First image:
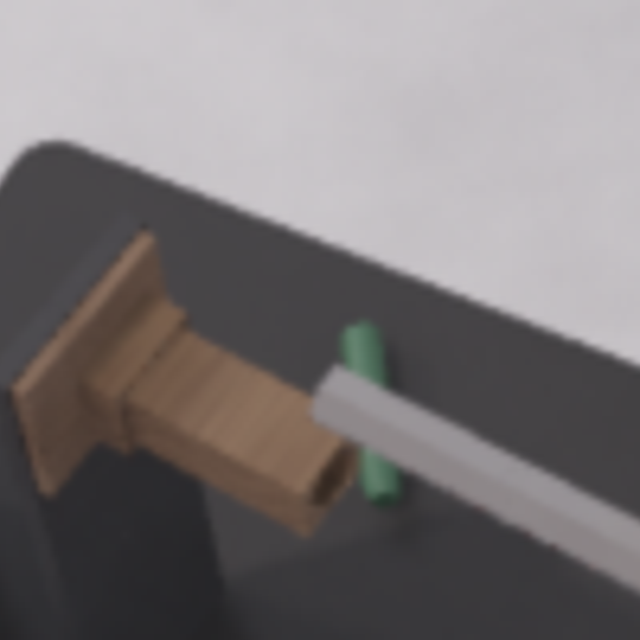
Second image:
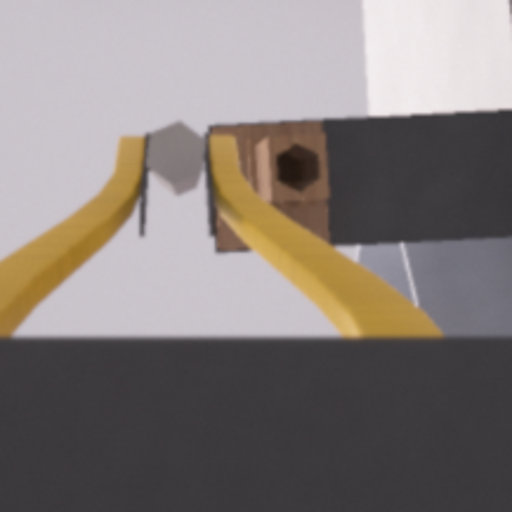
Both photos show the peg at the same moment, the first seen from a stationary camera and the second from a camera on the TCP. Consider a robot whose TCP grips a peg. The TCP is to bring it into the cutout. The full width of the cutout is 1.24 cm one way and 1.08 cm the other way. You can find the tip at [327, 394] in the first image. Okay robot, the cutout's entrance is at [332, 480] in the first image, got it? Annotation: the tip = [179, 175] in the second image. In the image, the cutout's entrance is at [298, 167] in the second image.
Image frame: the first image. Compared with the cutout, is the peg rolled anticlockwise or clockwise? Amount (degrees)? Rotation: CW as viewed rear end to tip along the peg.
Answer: 10° clockwise
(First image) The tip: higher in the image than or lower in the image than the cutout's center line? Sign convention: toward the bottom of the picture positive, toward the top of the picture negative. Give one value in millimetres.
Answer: -11.9
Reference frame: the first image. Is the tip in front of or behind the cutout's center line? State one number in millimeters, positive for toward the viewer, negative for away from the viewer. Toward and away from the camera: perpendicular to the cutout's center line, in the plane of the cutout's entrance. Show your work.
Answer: Tip at [327, 394], cutout at [332, 480]
Gap along the axis ≈ 2.4 mm
Pushed straight in, it lands at [315, 388]
Its miss has a component of 59.2 px toward the viewer
Scale that way ≈ 2.16 px/mm
Offset = 59.2 / 2.16 = 27.4 mm
Answer: 27.4
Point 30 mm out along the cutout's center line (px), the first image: [481, 562]
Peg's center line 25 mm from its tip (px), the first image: [457, 462]
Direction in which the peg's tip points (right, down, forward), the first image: [-0.85, -0.41, 0.32]
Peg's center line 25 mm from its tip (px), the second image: [178, 170]
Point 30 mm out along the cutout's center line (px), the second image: [315, 161]
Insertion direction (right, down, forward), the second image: [0.00, 0.07, 1.00]
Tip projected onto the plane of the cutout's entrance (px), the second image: [179, 175]
